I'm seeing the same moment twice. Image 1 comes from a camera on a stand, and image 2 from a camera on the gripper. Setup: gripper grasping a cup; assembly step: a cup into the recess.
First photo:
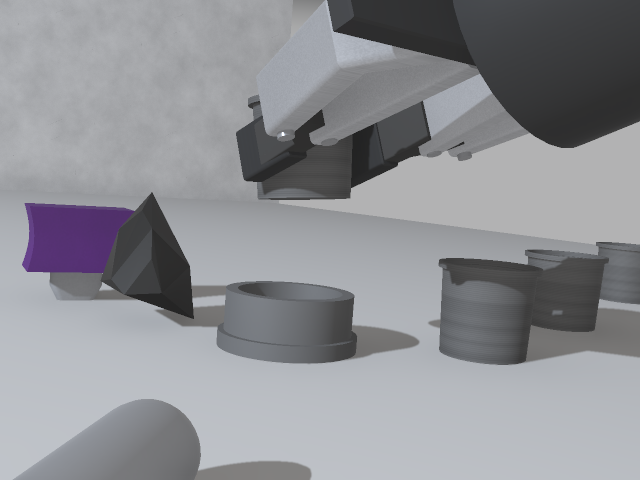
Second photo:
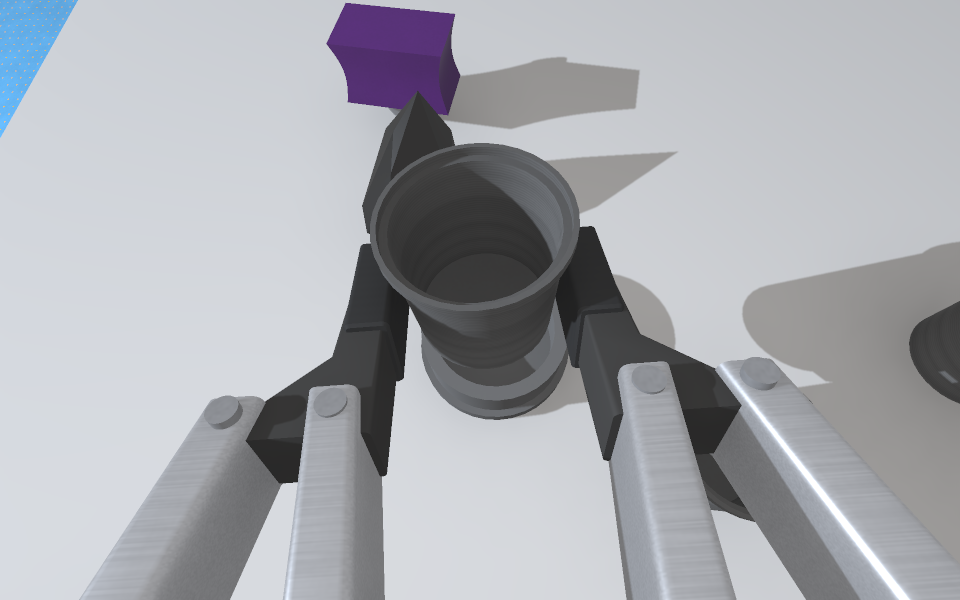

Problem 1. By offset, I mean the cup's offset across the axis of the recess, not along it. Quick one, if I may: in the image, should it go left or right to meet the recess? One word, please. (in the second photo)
right
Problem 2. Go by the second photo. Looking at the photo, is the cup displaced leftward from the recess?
Yes
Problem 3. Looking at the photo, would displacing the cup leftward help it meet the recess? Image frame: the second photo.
No
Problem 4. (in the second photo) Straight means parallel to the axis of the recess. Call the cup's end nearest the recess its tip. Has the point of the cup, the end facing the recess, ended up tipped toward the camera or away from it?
Toward the camera
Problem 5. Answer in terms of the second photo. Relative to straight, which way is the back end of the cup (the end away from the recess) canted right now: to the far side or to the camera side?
Far side
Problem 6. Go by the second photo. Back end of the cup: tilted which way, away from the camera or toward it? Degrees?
Away from the camera, 5°
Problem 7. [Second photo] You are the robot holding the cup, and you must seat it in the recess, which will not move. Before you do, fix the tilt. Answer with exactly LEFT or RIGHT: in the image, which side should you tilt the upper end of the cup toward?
RIGHT
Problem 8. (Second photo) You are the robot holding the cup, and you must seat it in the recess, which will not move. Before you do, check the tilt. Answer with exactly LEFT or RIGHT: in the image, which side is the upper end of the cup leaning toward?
LEFT
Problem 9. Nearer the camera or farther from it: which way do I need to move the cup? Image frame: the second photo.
Farther from it.
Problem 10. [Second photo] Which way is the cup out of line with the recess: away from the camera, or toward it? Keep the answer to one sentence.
It is out of line toward the camera.
